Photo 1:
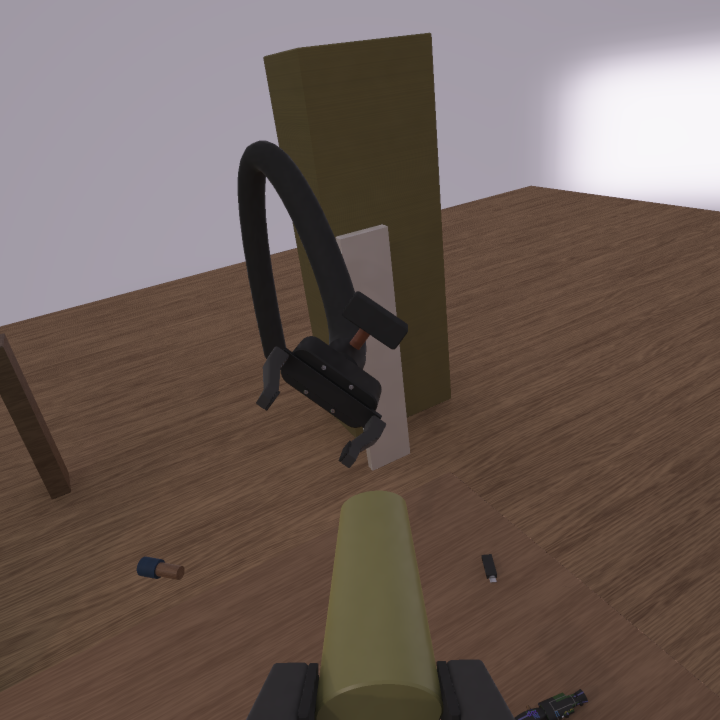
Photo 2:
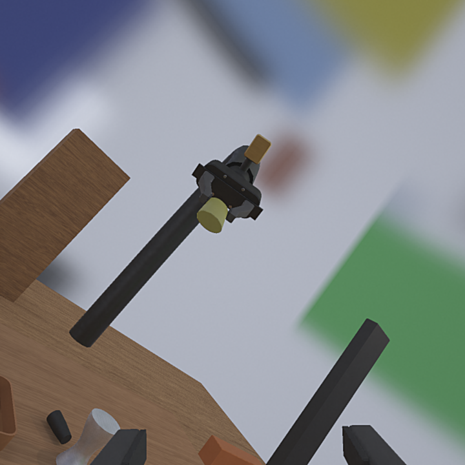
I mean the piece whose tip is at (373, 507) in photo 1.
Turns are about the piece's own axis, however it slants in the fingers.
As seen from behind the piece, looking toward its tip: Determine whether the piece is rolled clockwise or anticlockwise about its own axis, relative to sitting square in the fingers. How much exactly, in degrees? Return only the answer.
anticlockwise, 6 deg
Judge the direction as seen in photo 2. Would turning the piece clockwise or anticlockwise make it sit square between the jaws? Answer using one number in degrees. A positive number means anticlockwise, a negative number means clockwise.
6
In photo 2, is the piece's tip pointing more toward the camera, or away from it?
toward
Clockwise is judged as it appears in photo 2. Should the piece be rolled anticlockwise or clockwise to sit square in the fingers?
anticlockwise
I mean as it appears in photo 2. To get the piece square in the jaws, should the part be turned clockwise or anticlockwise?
anticlockwise
